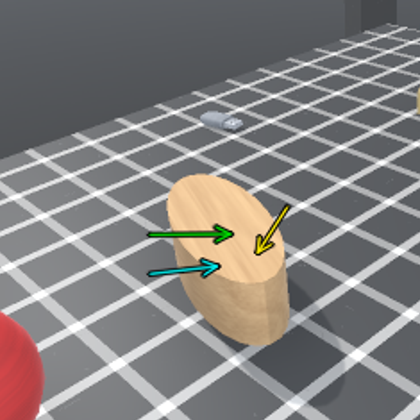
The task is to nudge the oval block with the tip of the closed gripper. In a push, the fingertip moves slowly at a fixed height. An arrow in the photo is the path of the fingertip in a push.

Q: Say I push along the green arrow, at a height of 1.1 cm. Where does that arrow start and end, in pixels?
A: From [149, 234] to [230, 234]

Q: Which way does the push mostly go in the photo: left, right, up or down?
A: right

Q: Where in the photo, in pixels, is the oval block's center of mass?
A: [226, 251]

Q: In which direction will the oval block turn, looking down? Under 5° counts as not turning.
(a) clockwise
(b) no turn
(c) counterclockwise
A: a
